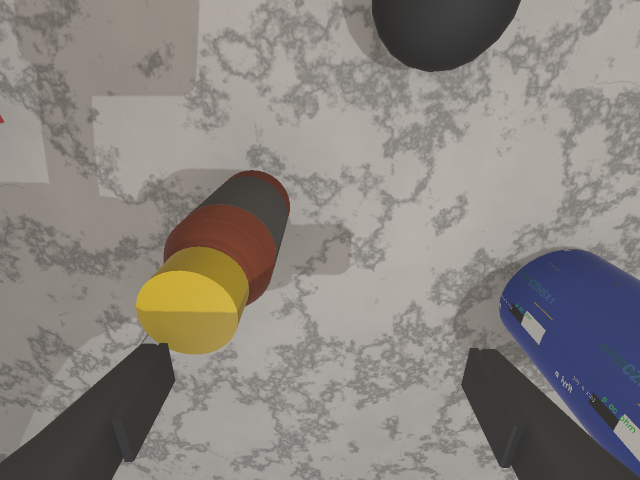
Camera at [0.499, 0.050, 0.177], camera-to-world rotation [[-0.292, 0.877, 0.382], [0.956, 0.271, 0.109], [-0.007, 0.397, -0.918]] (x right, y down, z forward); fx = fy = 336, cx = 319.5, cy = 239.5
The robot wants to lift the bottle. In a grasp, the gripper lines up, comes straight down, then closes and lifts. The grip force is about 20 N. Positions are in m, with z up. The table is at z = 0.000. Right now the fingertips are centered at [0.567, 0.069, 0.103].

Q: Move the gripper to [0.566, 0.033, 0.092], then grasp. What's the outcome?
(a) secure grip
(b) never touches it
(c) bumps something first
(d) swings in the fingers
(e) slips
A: a

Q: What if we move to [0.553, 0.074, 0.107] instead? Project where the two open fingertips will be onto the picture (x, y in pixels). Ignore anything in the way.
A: [191, 337] and [511, 342]
